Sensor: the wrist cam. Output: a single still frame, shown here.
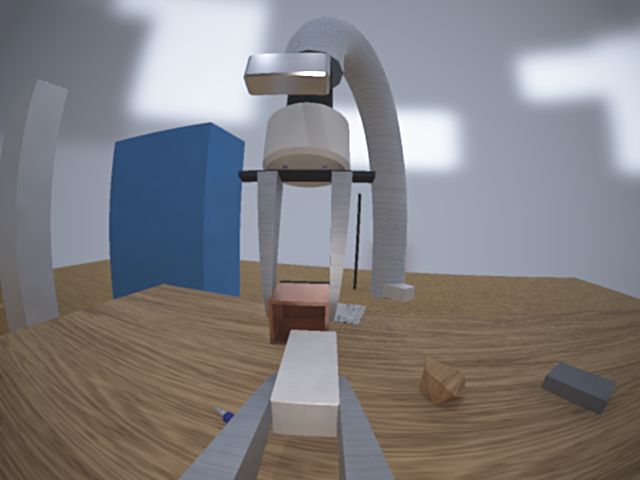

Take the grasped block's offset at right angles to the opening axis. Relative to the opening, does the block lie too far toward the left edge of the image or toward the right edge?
It lies too far toward the right edge.
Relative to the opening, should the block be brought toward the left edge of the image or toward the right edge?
It should be brought toward the left edge.
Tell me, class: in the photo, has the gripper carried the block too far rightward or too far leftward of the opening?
It has carried it too far rightward.
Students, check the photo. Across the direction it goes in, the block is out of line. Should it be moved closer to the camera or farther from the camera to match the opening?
Closer
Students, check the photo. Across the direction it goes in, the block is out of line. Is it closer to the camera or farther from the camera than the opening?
Farther
